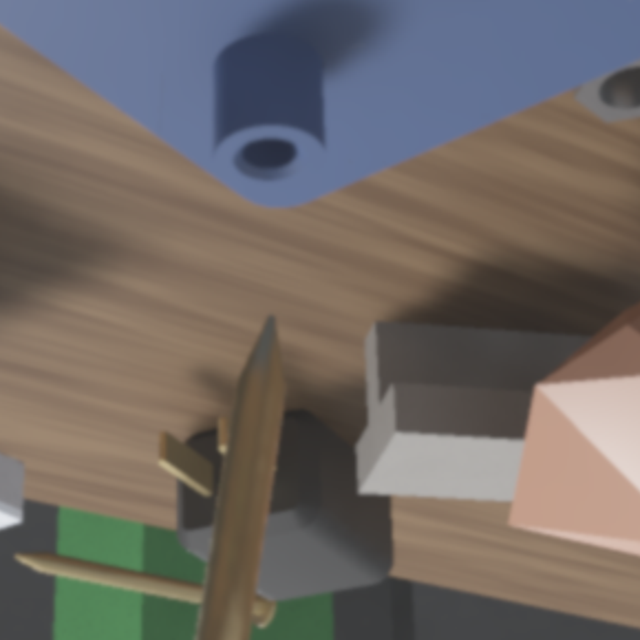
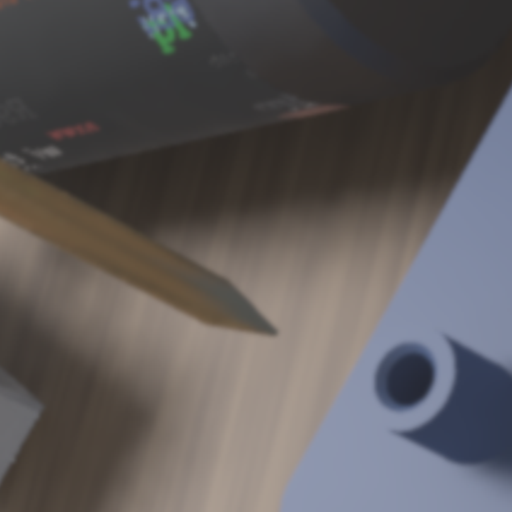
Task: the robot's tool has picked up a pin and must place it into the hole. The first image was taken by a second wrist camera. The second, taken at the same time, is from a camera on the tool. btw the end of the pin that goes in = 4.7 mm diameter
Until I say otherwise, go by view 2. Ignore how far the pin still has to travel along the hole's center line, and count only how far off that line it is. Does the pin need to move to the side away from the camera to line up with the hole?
No
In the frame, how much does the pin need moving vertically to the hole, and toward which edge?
2.0 mm, toward the top edge
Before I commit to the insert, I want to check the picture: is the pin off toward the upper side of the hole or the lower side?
It's off toward the lower side in the picture.
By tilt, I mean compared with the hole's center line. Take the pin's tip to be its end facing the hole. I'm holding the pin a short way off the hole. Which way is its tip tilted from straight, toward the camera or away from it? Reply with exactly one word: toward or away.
toward
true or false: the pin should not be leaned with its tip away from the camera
false
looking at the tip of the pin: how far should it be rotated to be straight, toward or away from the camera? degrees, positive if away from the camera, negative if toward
+11°
